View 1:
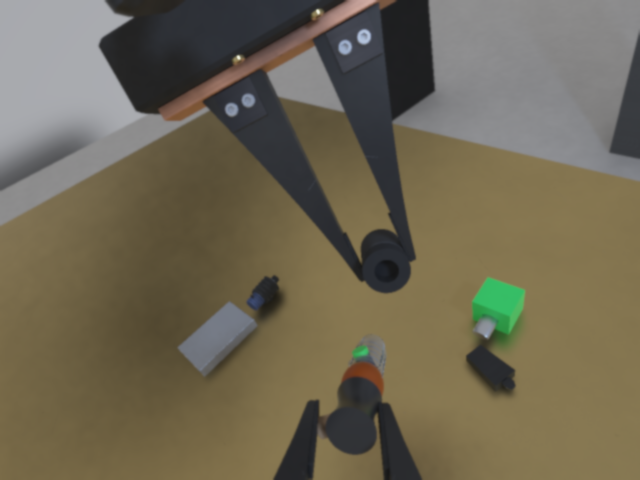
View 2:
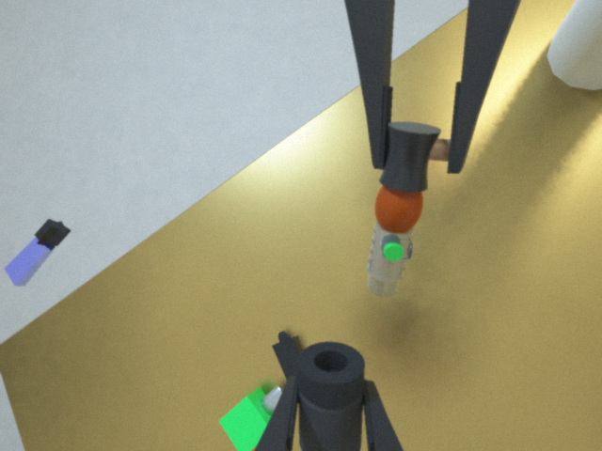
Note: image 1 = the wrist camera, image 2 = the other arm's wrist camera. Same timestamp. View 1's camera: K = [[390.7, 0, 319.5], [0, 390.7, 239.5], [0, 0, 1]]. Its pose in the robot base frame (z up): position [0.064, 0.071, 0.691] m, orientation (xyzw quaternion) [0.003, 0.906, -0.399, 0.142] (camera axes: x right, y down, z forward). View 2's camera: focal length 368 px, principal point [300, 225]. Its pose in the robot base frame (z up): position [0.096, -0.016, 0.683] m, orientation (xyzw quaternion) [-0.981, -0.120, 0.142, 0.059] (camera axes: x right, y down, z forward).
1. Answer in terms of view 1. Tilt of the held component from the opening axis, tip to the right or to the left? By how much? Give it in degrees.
8° right
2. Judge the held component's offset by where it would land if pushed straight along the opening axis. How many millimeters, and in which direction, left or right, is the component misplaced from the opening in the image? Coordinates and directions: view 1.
11.0 mm, left
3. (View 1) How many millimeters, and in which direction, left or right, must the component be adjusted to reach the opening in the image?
11.0 mm, right
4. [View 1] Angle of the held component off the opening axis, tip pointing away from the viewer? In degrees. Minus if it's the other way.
9
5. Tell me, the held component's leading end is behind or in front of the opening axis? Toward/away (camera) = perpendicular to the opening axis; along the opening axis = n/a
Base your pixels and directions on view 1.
behind
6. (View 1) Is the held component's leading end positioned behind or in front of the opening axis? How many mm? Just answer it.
26.1 mm behind
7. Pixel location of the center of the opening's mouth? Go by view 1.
[386, 271]
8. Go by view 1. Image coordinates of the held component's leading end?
[372, 345]
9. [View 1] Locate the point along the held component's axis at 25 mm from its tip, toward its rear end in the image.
[365, 374]
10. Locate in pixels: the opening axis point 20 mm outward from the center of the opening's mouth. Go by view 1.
[391, 290]
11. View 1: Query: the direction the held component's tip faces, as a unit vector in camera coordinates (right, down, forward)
[0.24, -0.17, 0.96]
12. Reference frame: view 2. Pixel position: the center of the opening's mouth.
[331, 360]
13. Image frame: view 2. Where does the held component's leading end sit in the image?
[381, 288]
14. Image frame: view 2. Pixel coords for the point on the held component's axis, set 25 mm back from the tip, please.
[394, 226]
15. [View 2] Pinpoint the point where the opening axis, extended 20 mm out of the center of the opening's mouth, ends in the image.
[331, 303]
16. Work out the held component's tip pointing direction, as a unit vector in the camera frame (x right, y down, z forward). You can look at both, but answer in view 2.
[-0.06, 0.88, 0.46]
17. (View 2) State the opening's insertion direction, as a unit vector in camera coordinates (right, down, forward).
[0.01, 0.96, 0.28]
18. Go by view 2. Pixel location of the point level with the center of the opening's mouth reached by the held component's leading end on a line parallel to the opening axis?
[379, 324]
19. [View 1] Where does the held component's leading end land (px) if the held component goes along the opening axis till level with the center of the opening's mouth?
[370, 327]
